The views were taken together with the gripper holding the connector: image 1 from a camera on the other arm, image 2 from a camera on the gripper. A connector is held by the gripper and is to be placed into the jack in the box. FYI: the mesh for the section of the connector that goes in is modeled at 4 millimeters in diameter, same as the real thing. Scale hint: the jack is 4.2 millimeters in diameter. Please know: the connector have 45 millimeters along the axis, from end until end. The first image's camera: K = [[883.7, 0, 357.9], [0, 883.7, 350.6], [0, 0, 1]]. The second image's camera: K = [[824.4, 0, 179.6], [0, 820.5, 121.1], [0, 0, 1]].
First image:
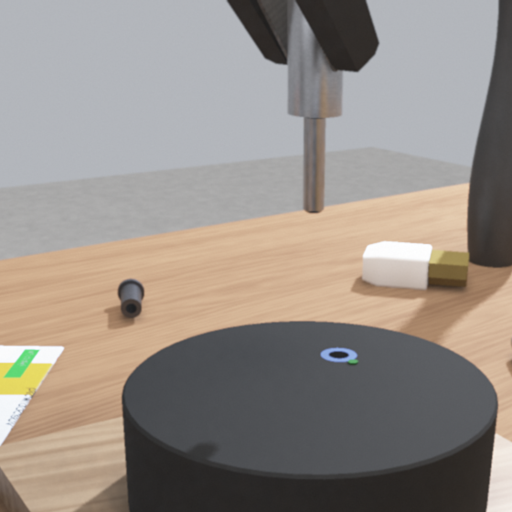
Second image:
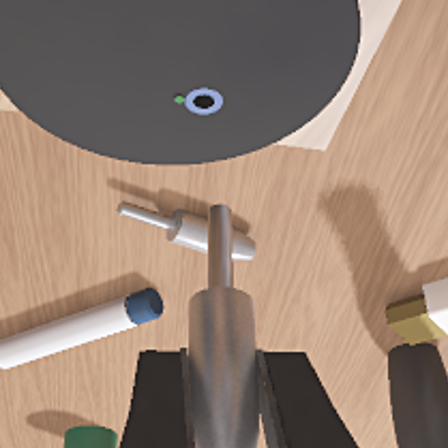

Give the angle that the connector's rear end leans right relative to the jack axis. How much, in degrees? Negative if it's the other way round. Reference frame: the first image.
0

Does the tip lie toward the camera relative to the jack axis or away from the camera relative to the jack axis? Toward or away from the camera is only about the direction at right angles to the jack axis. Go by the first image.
toward

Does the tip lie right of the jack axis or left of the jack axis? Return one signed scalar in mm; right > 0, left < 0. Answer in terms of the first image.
-5.8

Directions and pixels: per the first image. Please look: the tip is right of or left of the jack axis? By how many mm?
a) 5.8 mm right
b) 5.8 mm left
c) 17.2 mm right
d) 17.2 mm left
b

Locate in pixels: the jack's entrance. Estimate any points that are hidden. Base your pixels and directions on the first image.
x=338, y=355

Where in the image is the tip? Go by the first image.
x=313, y=211

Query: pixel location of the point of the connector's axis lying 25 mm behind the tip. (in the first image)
x=315, y=73

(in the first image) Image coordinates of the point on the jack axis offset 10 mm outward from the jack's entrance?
x=340, y=308

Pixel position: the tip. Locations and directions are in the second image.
x=219, y=208

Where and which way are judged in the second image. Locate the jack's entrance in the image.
x=203, y=101

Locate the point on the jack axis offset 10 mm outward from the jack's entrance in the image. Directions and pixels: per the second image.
x=204, y=140

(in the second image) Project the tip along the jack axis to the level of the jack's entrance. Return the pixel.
x=215, y=79

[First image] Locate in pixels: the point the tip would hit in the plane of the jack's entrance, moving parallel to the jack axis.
x=310, y=359

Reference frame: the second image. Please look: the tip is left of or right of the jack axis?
right

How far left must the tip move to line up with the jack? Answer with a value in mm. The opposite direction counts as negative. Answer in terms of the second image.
2.3
